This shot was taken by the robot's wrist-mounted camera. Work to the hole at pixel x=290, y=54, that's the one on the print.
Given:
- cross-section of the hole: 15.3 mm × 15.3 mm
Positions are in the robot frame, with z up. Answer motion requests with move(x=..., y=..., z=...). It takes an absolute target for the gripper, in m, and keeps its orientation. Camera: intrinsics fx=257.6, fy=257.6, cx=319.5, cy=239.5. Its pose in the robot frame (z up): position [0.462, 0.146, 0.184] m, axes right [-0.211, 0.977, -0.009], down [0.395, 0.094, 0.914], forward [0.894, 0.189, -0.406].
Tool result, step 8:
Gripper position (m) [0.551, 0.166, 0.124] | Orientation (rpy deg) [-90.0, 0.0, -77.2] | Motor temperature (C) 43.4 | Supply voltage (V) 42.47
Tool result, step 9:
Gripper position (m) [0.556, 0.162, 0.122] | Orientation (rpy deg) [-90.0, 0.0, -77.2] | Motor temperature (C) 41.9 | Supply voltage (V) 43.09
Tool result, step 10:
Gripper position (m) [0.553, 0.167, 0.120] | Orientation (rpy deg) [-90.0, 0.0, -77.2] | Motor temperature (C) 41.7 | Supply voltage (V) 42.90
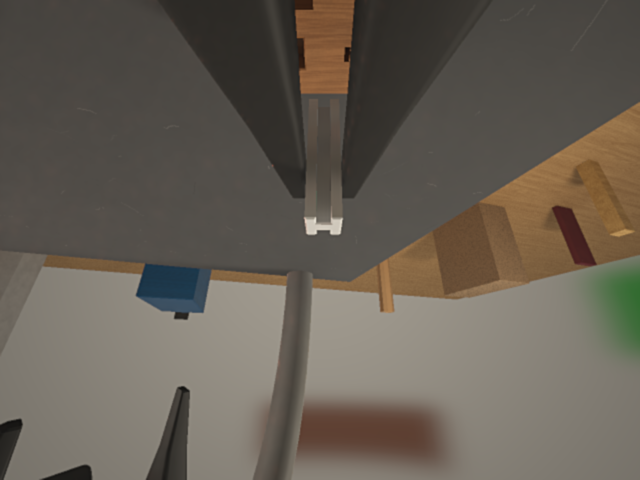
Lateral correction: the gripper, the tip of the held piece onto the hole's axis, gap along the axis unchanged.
move(x=0.556, y=0.149, z=0.120)

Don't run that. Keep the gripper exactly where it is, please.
move(x=0.553, y=0.167, z=0.120)
